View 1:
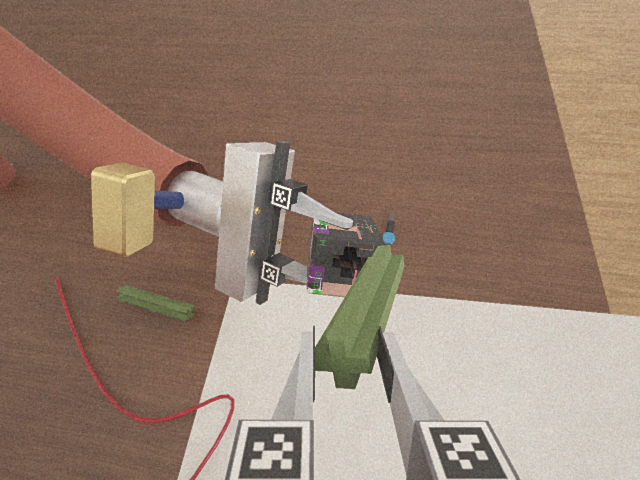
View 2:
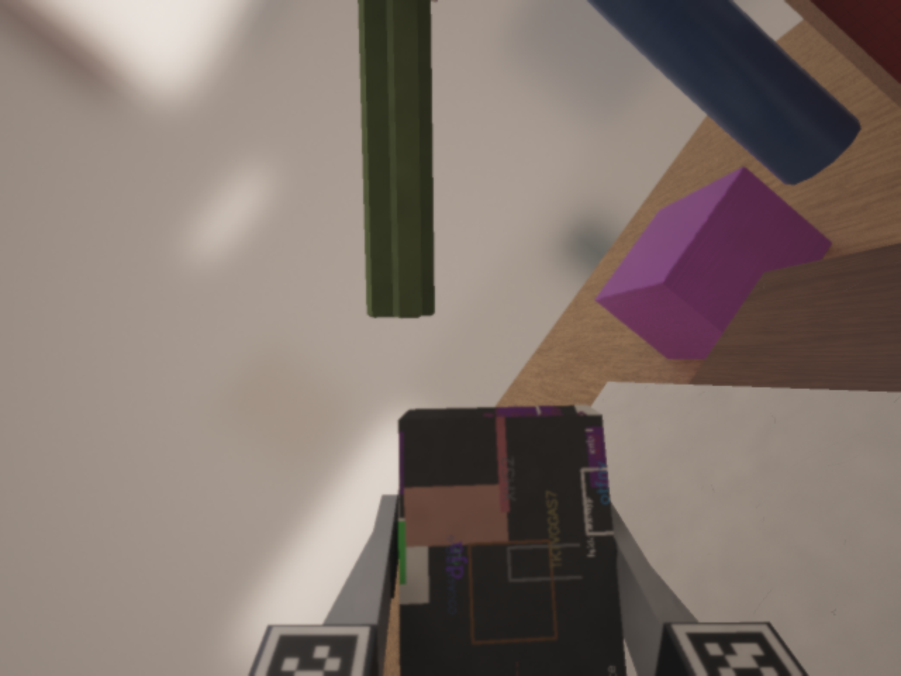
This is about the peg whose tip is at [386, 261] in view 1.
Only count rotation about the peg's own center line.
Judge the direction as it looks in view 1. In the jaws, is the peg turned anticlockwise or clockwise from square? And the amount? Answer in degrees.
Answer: Anticlockwise, 12 deg

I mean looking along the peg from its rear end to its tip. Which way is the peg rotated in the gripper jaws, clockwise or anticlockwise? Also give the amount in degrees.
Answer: Anticlockwise, 12 deg

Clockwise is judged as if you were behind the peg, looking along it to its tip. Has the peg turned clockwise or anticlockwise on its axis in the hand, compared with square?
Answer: Anticlockwise

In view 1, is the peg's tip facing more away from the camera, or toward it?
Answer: Away
